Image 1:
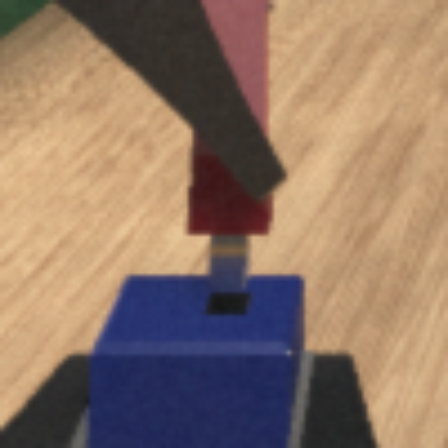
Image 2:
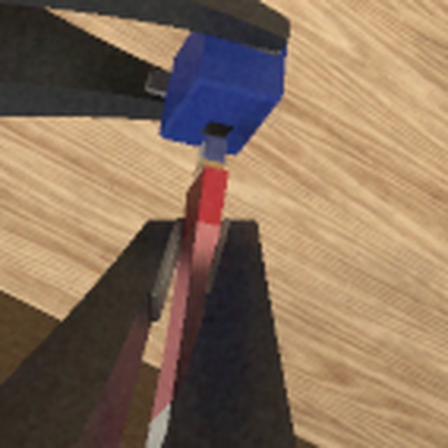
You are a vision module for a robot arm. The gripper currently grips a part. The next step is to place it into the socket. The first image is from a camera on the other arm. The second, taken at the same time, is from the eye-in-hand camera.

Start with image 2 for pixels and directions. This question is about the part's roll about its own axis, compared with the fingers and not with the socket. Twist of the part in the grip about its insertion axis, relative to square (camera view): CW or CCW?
CW
